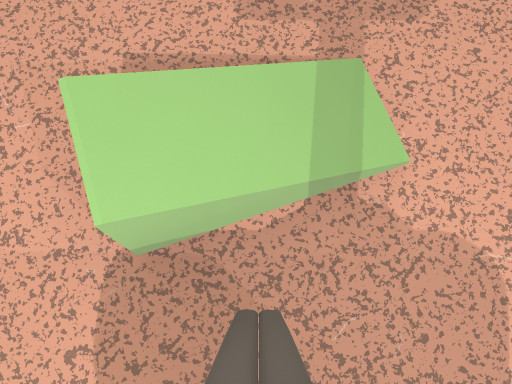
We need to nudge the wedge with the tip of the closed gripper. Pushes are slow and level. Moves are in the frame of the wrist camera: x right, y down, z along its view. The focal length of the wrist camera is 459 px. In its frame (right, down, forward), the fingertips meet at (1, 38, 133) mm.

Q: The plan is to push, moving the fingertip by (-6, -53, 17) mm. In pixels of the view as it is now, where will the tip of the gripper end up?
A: (239, 143)

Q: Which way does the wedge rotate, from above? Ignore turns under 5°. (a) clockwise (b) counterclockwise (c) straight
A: b

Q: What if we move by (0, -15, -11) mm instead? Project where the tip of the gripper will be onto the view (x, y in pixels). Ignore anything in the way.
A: (258, 277)

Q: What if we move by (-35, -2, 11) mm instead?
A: (147, 306)
